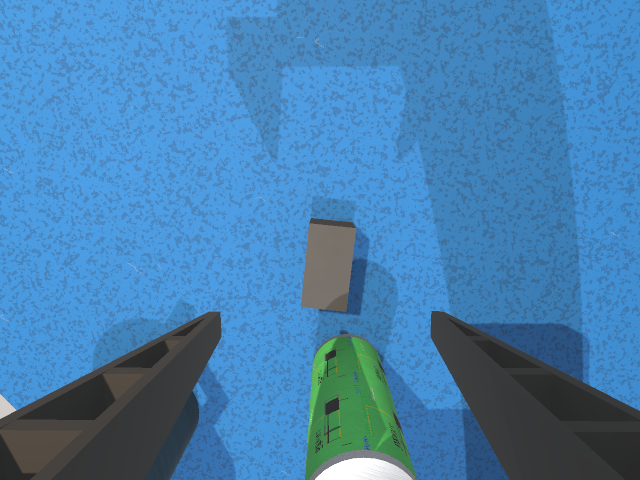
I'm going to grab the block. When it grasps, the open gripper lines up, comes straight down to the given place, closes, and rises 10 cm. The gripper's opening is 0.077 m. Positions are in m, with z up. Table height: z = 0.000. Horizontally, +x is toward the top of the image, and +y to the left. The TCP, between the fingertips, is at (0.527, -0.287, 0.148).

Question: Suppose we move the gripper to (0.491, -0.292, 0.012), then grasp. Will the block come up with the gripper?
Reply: Yes
